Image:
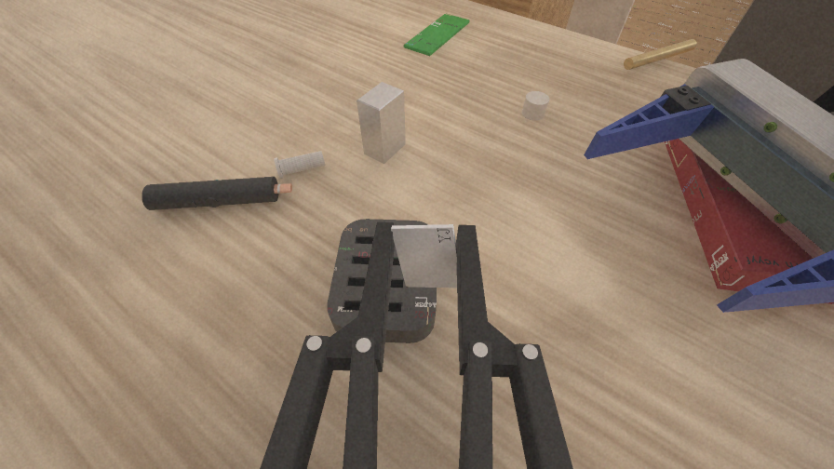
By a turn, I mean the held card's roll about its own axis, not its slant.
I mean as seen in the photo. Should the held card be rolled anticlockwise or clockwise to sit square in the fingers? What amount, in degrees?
9° anticlockwise

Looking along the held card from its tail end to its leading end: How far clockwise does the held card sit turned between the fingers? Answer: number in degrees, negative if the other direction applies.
9
